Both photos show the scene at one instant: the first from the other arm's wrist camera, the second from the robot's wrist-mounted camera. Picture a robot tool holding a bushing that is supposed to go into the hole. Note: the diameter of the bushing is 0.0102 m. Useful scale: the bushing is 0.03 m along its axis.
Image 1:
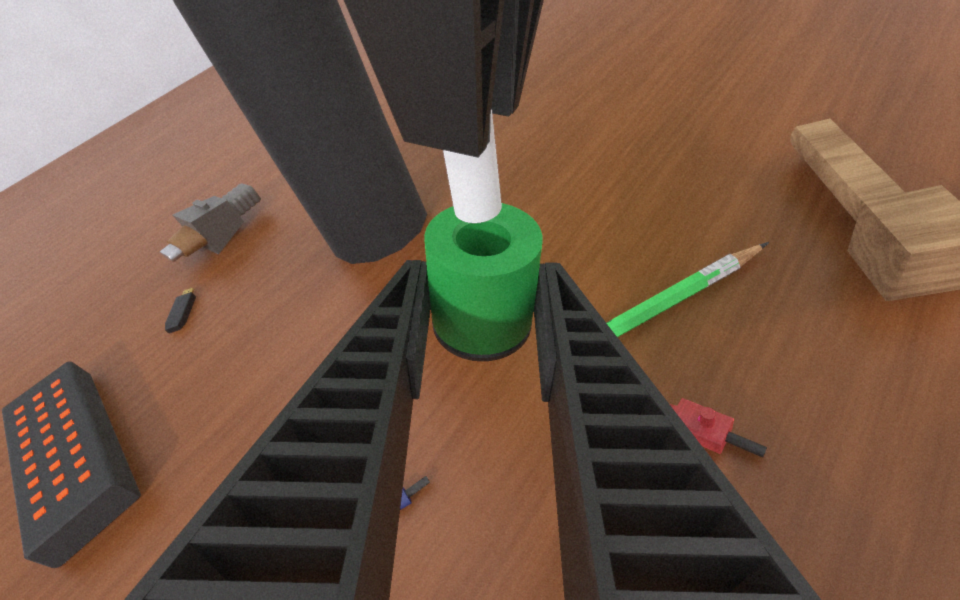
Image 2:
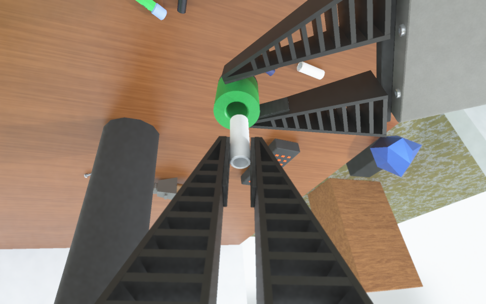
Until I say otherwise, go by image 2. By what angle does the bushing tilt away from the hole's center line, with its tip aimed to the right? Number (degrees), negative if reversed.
-3
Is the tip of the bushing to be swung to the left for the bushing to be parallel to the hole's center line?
no
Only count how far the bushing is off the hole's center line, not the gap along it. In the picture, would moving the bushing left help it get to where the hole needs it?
Yes
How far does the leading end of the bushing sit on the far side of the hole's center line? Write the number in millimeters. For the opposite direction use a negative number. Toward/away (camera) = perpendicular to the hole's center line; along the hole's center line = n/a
0.7
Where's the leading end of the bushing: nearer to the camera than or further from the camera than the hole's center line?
further
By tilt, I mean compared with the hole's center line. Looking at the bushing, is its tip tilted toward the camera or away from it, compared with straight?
toward
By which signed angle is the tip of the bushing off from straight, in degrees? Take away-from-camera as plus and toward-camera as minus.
-7°
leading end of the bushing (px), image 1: (478, 208)
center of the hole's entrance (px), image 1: (483, 235)
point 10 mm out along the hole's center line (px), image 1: (484, 199)
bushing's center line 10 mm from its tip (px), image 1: (472, 167)
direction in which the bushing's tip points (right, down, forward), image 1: [0.12, 0.69, 0.72]
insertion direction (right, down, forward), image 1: [-0.01, 0.69, 0.73]
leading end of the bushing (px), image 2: (239, 121)
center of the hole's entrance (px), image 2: (236, 111)
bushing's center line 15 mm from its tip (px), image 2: (239, 140)
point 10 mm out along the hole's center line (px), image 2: (236, 121)
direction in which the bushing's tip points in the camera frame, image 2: [-0.03, -0.75, 0.66]
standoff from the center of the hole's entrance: 8.5 mm
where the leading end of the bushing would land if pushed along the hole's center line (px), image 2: (239, 113)
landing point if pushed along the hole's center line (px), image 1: (477, 238)
